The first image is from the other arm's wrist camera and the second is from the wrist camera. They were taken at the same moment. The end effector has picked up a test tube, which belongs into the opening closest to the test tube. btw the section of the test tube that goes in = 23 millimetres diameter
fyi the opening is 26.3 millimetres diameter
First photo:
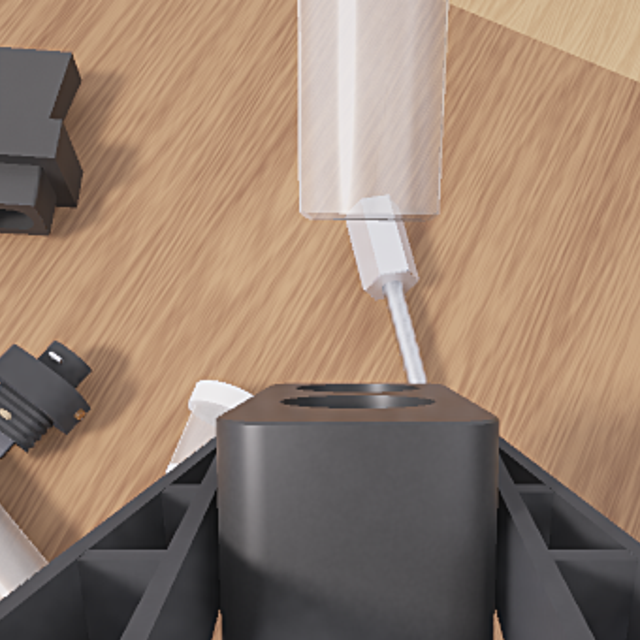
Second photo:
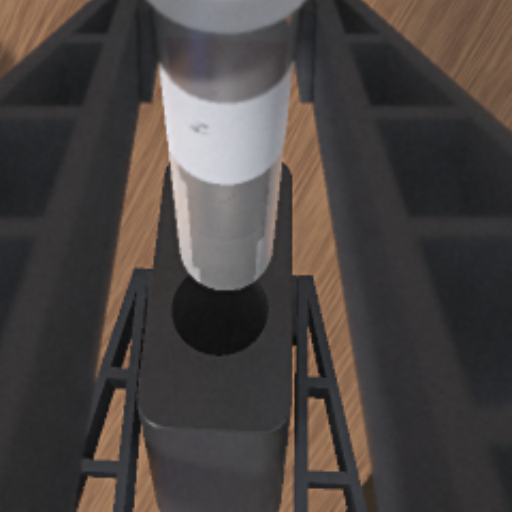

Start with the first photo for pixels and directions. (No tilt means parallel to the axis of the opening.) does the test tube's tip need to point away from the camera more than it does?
no
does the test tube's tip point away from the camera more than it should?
yes
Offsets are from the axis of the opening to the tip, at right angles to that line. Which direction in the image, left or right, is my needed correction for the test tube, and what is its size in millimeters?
Left, 2 mm
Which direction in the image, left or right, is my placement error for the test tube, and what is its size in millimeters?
Right, 2 mm
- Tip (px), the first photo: (369, 219)
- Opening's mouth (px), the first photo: (357, 401)
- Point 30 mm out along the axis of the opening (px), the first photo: (357, 216)
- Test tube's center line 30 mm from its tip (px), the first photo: (372, 15)
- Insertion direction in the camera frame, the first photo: [0.00, 0.99, 0.15]
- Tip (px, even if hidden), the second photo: (226, 245)
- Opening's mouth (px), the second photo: (220, 308)
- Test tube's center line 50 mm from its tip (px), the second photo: (226, 153)
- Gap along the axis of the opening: 30 mm
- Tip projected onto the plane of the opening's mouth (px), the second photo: (227, 303)
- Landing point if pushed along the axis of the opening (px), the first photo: (368, 400)
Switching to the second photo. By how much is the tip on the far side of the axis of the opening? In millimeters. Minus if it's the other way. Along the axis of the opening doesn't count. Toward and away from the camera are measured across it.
1
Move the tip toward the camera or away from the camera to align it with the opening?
Toward
